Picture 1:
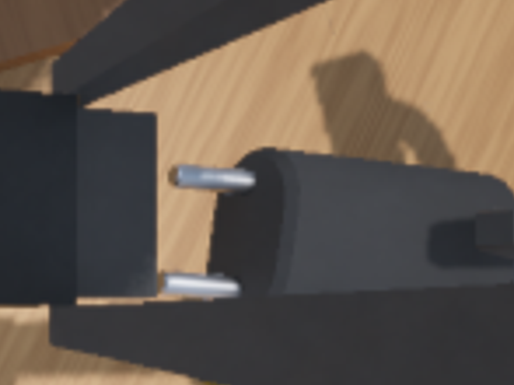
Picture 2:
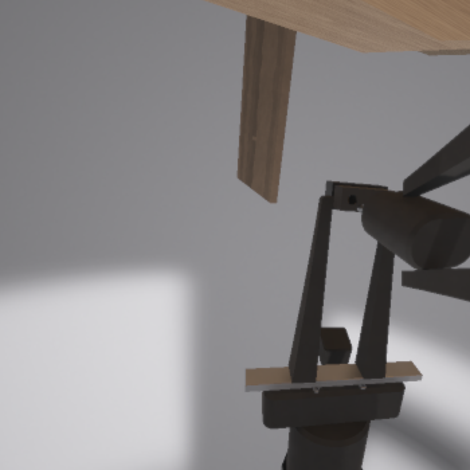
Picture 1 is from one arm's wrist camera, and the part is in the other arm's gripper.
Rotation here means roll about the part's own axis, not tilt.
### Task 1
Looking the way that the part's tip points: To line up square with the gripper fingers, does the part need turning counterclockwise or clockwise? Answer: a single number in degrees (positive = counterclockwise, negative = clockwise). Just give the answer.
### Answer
-8
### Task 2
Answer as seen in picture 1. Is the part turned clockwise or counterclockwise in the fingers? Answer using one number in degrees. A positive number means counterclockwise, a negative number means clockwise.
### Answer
-8
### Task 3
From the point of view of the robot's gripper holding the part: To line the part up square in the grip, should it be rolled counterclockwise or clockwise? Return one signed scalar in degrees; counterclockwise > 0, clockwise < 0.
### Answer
-8
